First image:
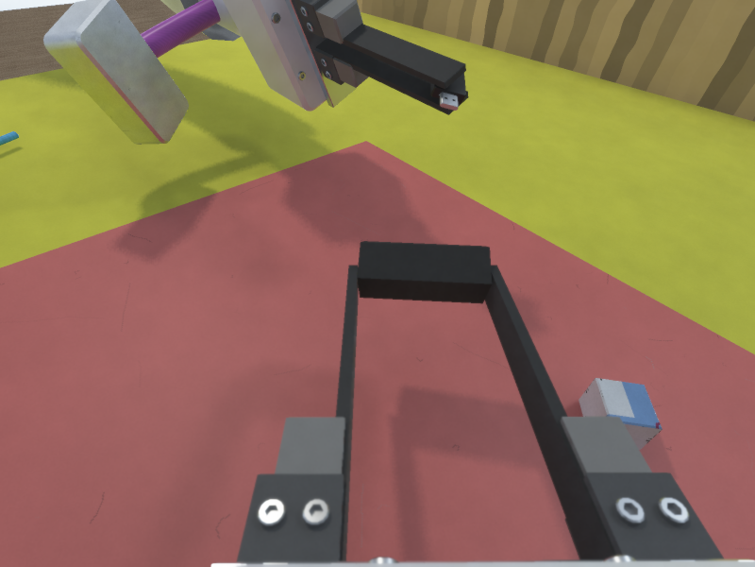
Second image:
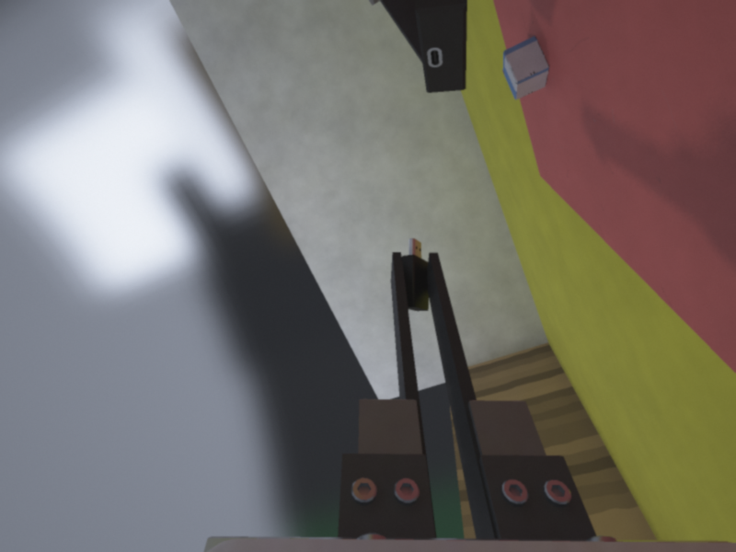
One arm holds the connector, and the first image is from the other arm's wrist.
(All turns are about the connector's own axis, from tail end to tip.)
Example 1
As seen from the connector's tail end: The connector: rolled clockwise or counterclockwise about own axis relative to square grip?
counterclockwise
